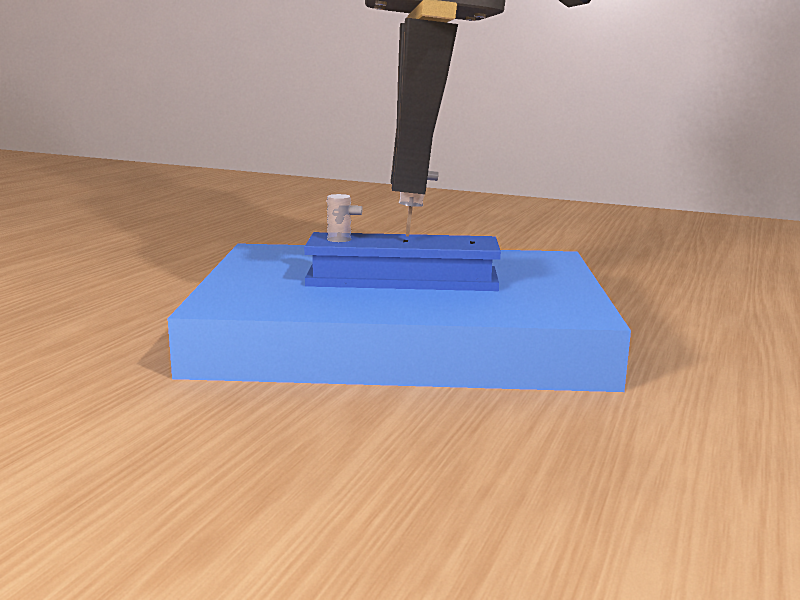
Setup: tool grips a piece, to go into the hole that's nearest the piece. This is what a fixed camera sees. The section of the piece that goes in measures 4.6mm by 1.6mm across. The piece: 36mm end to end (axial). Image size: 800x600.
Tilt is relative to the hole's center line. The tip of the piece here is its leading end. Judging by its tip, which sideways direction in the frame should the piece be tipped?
Right
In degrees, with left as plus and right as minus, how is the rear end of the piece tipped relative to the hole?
-6°
